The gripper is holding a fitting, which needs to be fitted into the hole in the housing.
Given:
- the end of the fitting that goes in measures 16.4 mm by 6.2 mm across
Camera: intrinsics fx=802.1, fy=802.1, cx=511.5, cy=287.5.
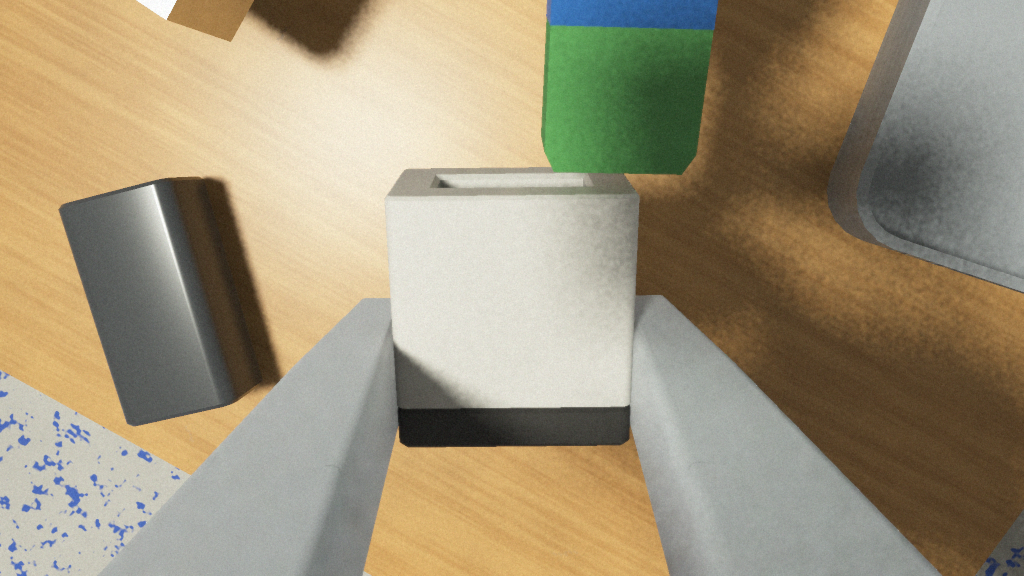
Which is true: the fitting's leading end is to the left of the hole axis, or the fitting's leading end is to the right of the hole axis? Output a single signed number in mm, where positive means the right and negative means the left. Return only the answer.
11.6
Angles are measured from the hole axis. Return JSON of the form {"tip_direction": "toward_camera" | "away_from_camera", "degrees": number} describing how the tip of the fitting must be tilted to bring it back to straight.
{"tip_direction": "toward_camera", "degrees": 8}
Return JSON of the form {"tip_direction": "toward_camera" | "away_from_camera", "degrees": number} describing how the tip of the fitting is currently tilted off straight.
{"tip_direction": "away_from_camera", "degrees": 8}
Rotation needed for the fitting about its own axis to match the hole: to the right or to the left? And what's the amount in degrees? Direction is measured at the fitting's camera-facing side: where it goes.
left, 1°
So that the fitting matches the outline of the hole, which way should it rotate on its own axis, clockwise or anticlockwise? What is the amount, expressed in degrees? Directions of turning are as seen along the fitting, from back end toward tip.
clockwise, 1°
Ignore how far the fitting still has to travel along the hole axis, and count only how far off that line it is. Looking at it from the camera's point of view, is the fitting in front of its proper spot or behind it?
front
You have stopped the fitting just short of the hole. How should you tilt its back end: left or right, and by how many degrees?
Left, 3°
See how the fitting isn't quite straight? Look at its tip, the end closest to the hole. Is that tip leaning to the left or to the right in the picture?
Left
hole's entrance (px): (511, 180)
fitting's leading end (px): (614, 165)
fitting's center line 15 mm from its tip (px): (627, 26)
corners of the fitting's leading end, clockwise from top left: (550, 157), (671, 159), (681, 174), (553, 172)
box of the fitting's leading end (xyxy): [550, 157, 681, 174]
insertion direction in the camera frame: [0.01, 0.95, 0.32]
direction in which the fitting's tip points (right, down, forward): [-0.03, 0.89, 0.45]
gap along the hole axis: 1.8 mm
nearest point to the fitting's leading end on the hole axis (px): (511, 164)
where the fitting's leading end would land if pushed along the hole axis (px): (614, 182)
